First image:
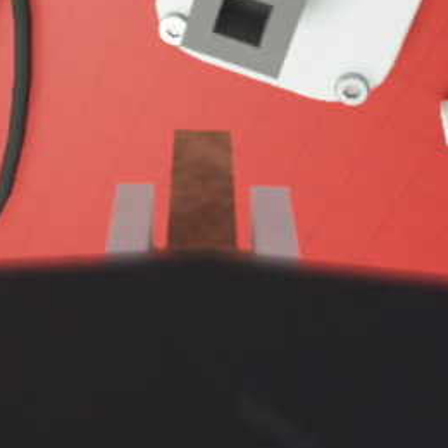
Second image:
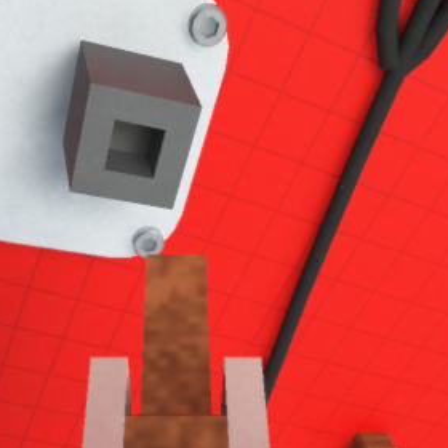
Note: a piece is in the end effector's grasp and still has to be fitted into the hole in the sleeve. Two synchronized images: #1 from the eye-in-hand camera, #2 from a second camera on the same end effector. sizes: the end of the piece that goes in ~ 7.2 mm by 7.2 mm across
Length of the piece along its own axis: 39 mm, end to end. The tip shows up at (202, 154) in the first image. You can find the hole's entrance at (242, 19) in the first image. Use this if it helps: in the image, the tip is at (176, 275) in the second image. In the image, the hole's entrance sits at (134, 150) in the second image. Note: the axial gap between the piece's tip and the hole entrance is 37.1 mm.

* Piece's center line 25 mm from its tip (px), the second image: (176, 429)
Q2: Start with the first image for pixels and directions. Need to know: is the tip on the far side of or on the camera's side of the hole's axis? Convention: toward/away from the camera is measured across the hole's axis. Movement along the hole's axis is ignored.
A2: Far side
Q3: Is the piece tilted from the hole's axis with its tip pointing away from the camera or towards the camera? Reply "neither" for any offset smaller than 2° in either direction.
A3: Away
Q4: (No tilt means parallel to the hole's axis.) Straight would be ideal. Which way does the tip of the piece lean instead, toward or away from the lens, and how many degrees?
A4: Away from the lens, 8°
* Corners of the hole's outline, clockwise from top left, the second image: (115, 120), (165, 130), (152, 179), (104, 170)
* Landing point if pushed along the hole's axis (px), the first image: (239, 23)
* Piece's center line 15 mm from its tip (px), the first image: (202, 221)
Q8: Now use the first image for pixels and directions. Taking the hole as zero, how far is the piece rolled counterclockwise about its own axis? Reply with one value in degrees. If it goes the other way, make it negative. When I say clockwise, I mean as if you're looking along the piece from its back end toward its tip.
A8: +16
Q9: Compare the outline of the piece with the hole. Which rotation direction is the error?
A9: Counterclockwise
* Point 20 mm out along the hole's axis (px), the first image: (225, 81)
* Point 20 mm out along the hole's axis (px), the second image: (152, 213)
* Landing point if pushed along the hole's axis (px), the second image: (137, 145)
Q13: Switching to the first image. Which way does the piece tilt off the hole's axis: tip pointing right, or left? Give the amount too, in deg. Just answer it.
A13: Left, 8°
